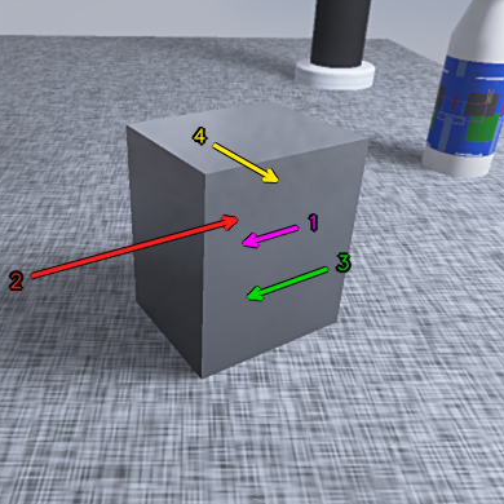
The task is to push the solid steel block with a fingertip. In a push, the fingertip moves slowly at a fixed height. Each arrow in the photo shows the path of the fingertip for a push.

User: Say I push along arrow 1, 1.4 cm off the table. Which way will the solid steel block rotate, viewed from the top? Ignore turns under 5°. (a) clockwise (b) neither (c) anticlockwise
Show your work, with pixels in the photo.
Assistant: The push goes from [296, 227] to [245, 243].
In the photo, it goes mostly left.
The center of mass is at [238, 229]. Projected to the push's height, it's at [235, 284].
The push's line passes above the center of mass.
Pushing left, above the center of mass, turns it counterclockwise.
Answer: c
